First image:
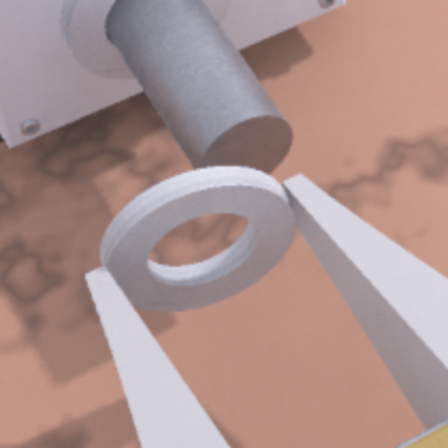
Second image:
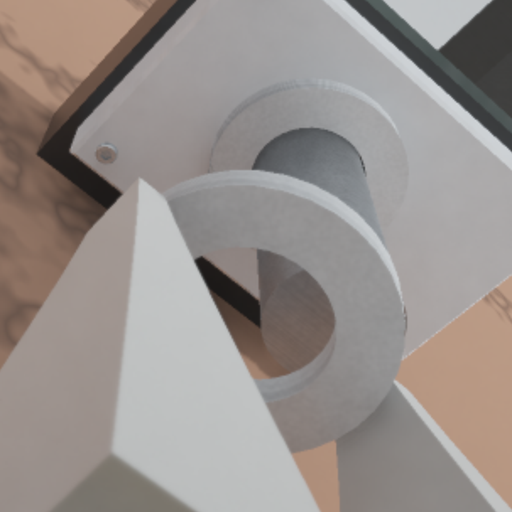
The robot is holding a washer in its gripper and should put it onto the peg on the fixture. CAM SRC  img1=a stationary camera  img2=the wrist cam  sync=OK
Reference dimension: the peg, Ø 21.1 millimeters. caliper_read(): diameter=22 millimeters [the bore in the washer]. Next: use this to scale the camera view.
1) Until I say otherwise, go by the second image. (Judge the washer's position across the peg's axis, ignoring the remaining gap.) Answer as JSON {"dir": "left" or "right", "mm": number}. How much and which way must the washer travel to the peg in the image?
{"dir": "right", "mm": 10.9}

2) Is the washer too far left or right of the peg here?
left

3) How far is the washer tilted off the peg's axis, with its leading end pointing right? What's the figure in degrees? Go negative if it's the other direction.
6

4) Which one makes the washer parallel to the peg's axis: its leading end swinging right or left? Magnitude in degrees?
6° left

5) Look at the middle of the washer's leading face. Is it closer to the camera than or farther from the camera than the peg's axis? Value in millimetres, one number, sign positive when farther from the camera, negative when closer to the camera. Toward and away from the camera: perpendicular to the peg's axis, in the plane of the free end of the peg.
-13.3

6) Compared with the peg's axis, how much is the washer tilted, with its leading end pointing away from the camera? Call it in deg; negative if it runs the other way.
6

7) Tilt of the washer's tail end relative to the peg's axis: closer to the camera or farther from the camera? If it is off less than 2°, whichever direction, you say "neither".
closer
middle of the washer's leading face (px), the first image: [195, 230]
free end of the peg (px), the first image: [246, 154]
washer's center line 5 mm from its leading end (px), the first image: [202, 249]
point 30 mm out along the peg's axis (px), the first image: [314, 254]
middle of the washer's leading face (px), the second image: [250, 306]
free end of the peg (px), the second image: [333, 325]
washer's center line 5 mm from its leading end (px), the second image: [246, 326]
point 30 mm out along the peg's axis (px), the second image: [361, 482]
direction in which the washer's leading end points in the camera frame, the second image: [0.19, -0.31, 0.93]
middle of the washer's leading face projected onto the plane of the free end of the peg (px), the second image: [248, 254]
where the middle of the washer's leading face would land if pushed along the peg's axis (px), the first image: [169, 188]
